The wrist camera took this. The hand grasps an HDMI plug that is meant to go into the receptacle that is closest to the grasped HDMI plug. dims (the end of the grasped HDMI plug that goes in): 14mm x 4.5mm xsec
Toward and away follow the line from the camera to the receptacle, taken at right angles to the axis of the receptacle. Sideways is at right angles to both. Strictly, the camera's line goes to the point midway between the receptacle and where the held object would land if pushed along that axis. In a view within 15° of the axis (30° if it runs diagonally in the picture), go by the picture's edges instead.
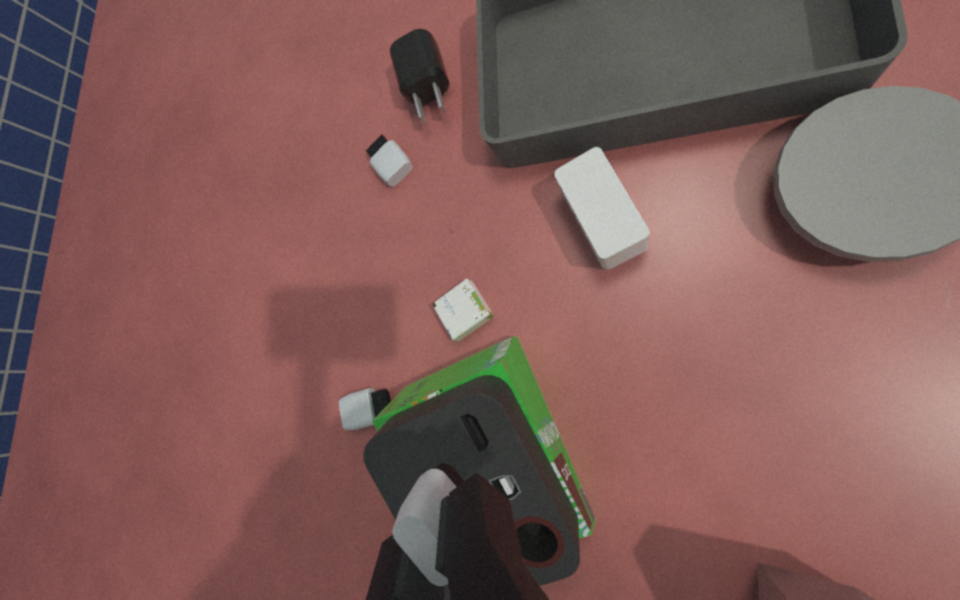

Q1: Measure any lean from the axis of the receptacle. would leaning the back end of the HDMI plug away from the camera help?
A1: yes

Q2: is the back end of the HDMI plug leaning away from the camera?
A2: no

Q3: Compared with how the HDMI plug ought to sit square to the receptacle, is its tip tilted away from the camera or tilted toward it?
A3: Away from the camera

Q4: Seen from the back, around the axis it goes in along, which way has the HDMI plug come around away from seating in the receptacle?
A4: Counterclockwise

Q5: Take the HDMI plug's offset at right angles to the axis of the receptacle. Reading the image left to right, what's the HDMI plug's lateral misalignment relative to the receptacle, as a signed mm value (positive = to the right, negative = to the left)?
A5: +0.7 mm
